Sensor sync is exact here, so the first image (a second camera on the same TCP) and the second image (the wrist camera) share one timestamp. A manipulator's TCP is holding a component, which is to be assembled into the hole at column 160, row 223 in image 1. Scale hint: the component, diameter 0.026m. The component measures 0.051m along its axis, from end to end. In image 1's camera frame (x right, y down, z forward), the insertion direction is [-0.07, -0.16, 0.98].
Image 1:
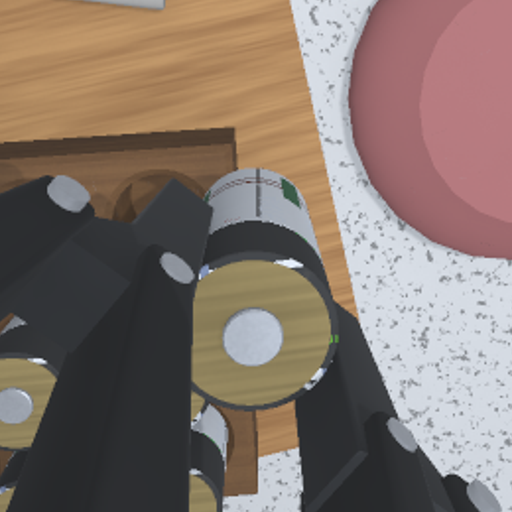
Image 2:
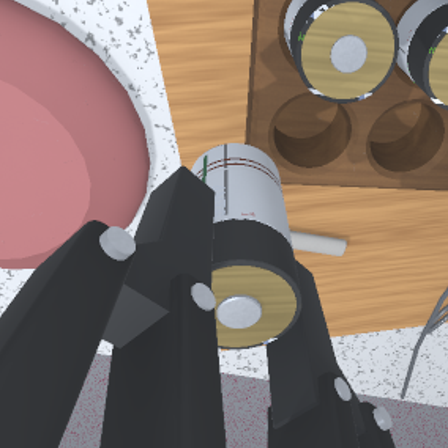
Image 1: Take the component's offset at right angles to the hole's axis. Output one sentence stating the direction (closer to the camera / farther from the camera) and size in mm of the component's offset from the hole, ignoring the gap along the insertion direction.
The component is 14.1 mm closer to the camera.
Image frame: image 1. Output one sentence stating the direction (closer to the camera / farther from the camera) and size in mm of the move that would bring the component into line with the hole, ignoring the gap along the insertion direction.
Move it 14.1 mm farther from the camera.
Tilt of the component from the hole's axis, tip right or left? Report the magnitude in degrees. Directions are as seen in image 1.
0°
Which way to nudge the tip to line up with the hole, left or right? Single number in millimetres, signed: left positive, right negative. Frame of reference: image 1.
22.5
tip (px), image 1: [253, 221]
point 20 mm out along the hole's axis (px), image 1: [146, 251]
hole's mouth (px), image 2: [313, 135]
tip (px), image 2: [235, 183]
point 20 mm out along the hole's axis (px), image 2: [324, 165]
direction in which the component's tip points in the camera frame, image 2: [-0.13, -0.59, 0.80]
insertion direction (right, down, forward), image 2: [-0.13, -0.59, 0.80]
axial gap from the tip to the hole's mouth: 22.1 mm
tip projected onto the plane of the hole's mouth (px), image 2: [234, 148]
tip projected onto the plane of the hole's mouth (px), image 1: [253, 193]
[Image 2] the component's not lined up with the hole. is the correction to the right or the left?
to the right
